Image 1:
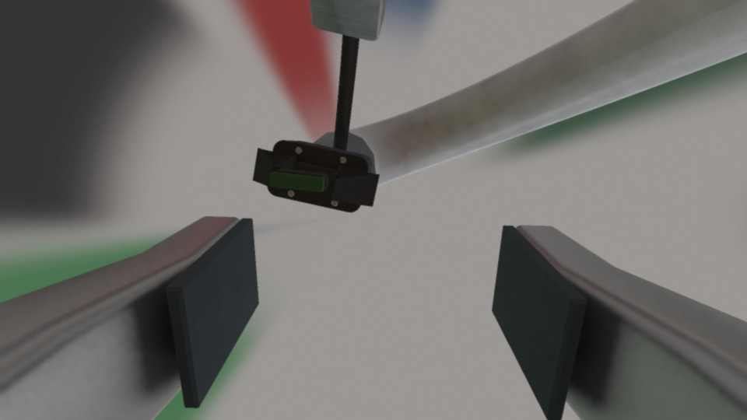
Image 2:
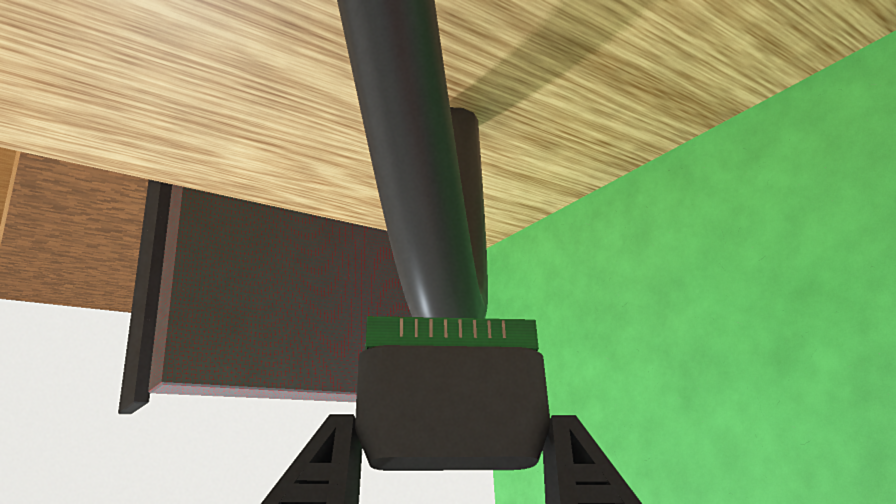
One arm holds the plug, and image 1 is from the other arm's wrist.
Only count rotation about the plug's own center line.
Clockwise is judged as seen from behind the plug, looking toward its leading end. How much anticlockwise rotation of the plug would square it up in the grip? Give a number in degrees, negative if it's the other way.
6
